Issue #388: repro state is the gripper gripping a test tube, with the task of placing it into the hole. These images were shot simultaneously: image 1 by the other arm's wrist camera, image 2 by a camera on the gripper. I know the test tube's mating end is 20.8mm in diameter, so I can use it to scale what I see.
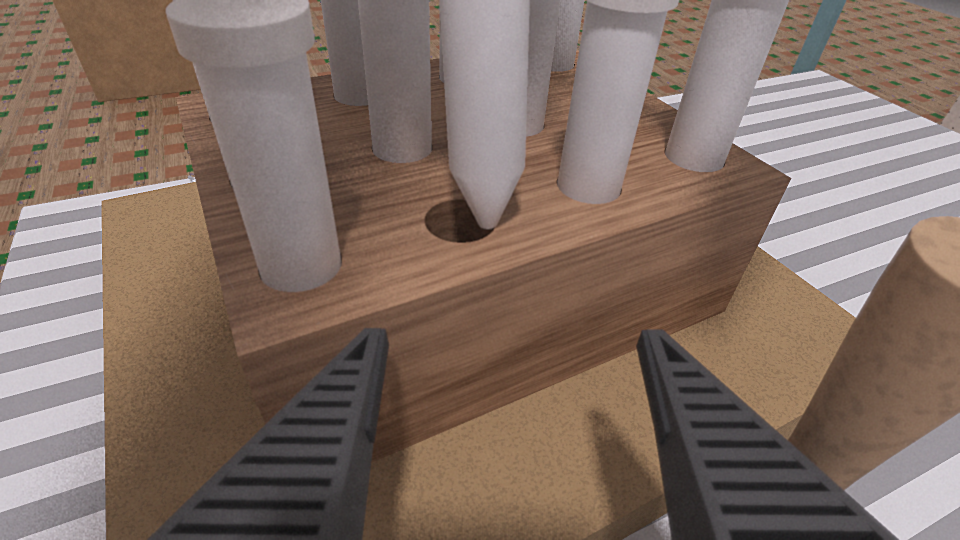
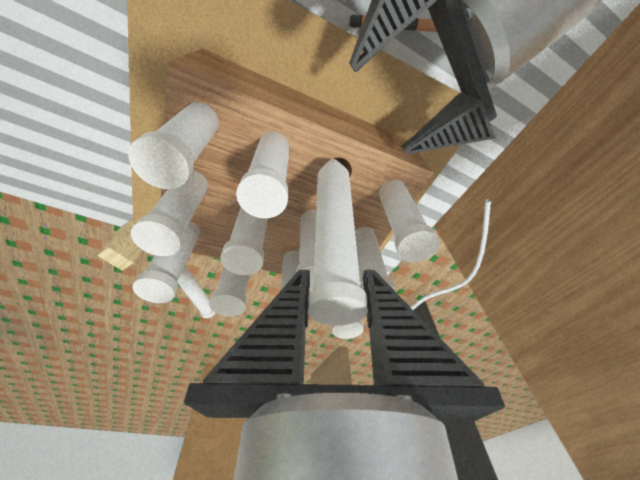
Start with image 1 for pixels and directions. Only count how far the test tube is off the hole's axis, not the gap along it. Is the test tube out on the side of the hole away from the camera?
No
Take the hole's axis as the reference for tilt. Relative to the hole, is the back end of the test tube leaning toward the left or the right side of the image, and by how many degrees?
Toward the left side, 3.9 degrees
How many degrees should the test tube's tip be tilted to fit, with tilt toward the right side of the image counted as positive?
-3.9°
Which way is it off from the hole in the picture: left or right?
Right
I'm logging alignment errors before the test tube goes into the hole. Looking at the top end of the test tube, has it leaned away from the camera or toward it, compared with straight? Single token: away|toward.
away
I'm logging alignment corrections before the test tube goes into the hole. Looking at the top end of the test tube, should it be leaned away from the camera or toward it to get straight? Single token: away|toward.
toward
